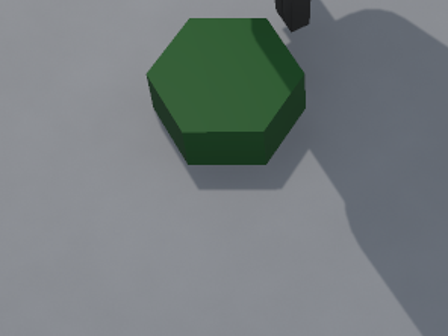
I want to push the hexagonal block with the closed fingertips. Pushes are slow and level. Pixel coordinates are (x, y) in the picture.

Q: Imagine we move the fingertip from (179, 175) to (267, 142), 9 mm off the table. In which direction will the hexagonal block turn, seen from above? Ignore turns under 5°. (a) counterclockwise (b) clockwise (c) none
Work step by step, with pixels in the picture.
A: In the picture, it goes mostly right.
The center of mass is at (227, 91). Projected to the push's height, it's at (228, 97).
The push's line passes below the center of mass.
Pushing right, below the center of mass, turns it counterclockwise.
Answer: a
